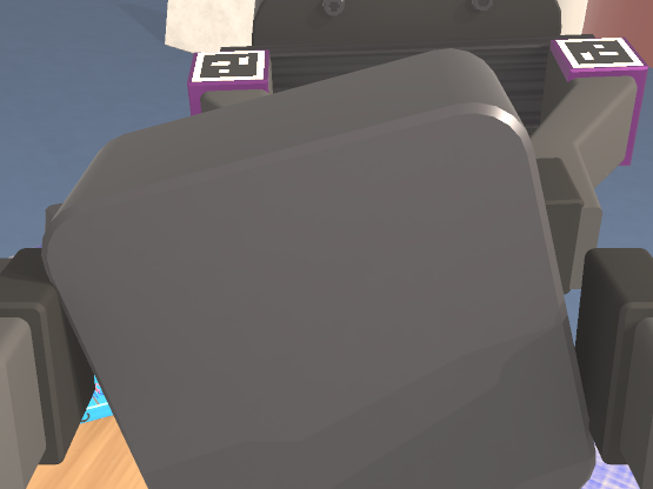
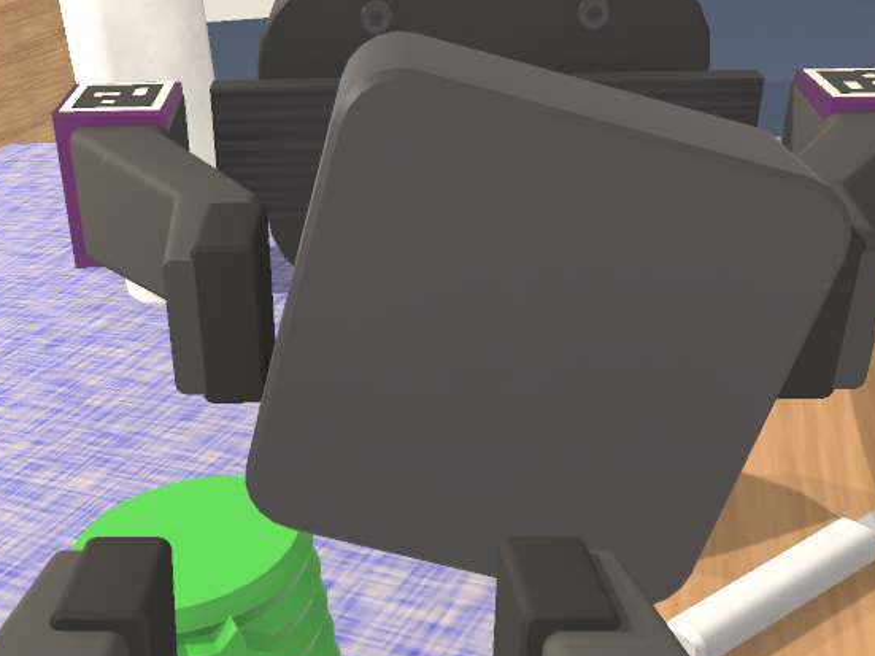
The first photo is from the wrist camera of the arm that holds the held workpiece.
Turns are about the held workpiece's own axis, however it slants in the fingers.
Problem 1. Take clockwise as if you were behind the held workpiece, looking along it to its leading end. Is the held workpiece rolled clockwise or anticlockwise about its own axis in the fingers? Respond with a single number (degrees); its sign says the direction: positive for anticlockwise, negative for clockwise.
16
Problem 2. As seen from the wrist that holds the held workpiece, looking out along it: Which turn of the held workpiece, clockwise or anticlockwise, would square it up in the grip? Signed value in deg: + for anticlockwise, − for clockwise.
-16
